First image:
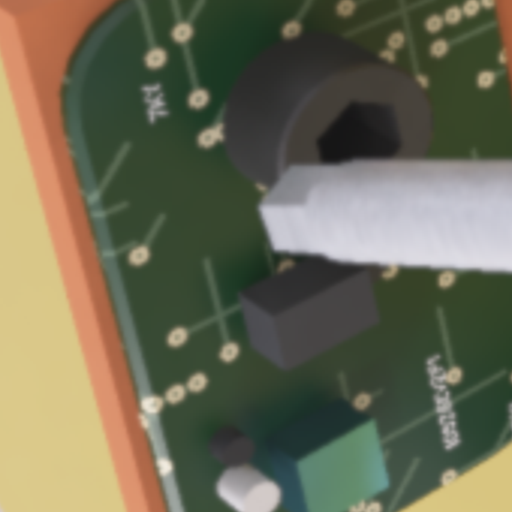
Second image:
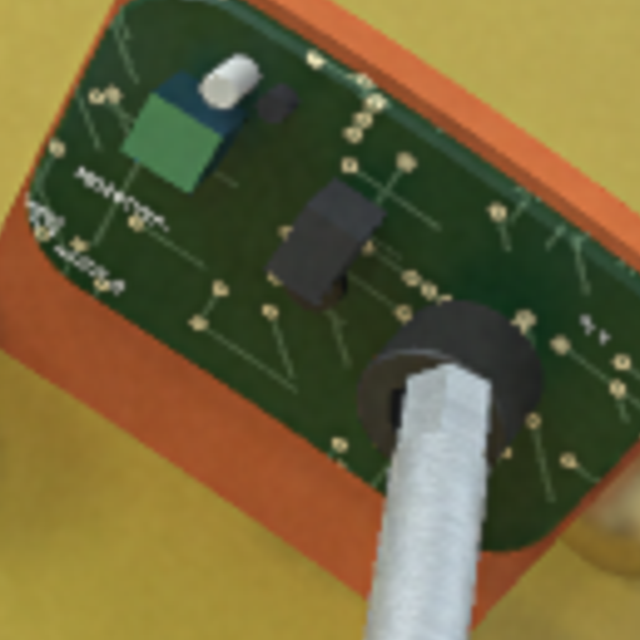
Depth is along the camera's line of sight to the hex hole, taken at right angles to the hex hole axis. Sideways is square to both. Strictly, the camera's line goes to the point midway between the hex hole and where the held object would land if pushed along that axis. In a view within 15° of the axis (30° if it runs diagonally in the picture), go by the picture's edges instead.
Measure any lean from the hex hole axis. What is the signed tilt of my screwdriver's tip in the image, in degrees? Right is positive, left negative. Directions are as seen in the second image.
-19°

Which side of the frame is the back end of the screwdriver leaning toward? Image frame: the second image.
Right

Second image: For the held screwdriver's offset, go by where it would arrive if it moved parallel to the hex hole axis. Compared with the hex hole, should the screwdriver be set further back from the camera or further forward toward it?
Further back

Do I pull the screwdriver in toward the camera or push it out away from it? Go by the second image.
Push it out away from the camera, 9.0 mm.
